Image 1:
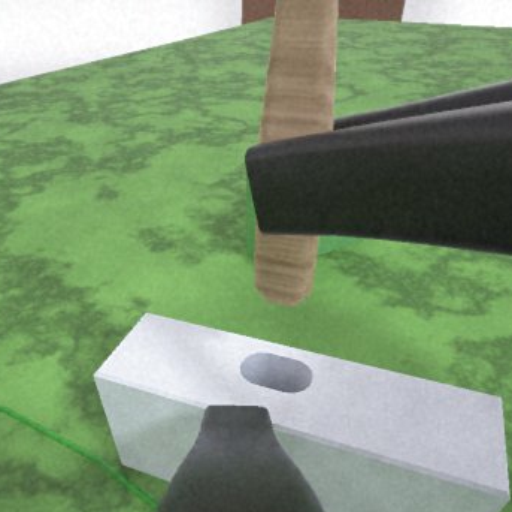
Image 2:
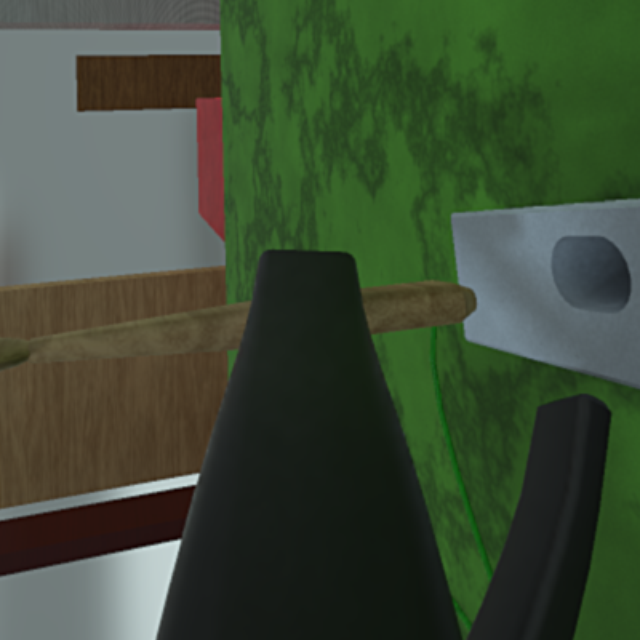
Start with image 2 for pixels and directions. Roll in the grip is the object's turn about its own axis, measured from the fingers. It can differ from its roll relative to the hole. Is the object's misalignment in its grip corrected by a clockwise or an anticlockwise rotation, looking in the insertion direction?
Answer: Clockwise

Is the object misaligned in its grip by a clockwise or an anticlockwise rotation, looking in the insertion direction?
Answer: Anticlockwise

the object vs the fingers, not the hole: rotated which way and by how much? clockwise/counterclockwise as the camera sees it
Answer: counterclockwise, 21.1°

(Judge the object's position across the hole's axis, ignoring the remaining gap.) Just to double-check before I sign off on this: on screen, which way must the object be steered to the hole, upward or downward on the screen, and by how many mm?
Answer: Upward, 1.9 mm
